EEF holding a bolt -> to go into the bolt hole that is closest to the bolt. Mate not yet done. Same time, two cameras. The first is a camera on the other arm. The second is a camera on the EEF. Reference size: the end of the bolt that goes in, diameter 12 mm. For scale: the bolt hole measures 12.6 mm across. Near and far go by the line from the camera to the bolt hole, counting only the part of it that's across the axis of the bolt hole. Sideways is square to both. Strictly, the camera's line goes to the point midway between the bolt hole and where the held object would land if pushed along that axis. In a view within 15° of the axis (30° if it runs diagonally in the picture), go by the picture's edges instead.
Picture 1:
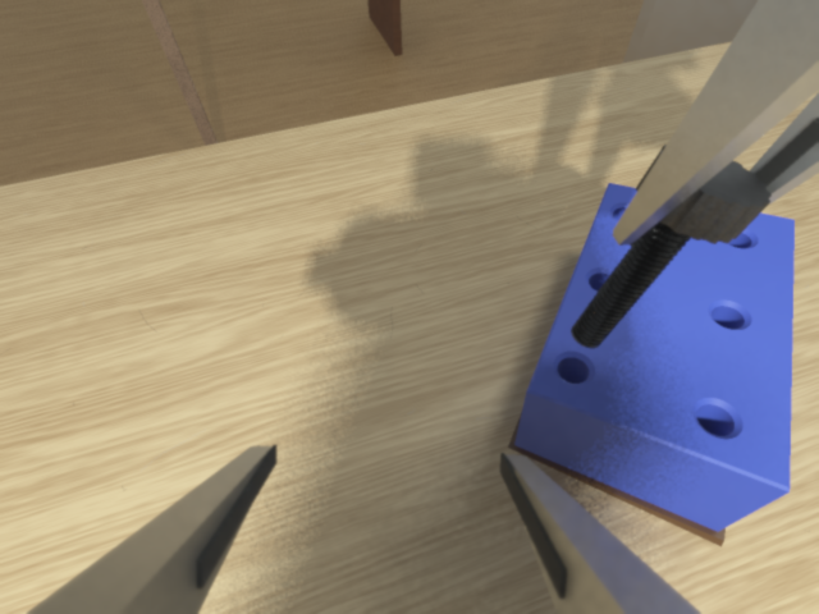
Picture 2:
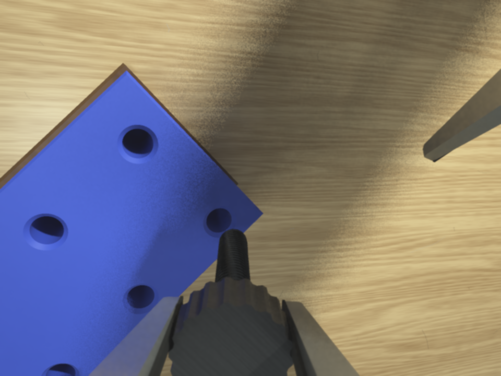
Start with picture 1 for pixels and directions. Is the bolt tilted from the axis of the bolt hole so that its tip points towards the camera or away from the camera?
Towards

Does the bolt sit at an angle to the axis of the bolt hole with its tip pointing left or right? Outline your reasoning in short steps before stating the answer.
Tip at [585, 336]
50 mm back along its center line: [668, 231]
If it were straight, that would be at [622, 234]
The difference has a component of 43.9 px right
At about 3.85 px/mm, that's 43.9 / 3.85 = 11.4 mm
Its back end leans asin(11.4 / 50) = 13° that way, so its tip points left
Answer: Left
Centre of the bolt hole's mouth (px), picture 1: [574, 367]
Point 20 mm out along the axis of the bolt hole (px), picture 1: [584, 340]
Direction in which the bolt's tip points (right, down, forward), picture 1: [-0.19, 0.65, 0.73]
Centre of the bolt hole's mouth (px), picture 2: [220, 221]
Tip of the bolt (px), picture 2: [233, 241]
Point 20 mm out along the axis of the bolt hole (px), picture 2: [231, 239]
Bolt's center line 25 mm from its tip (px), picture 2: [232, 269]
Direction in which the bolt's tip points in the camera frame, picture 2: [-0.04, -0.24, 0.97]
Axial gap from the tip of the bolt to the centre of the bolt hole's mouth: 22.4 mm
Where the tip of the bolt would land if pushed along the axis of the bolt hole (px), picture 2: [220, 221]
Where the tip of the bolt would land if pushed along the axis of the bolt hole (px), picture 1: [574, 367]

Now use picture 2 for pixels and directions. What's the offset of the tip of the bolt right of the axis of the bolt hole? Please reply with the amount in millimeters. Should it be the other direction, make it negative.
0.0

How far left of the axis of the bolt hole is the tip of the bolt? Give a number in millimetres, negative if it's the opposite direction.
0.0
